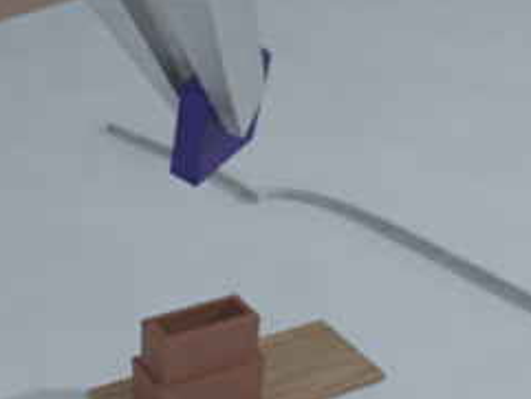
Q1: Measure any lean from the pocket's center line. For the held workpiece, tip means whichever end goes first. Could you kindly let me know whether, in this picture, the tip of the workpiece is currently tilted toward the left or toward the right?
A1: The tip is tilted toward the left.
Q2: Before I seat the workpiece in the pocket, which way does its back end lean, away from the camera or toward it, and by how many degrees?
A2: Toward the camera, by 11 degrees.
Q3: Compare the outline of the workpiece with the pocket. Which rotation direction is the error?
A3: Counterclockwise
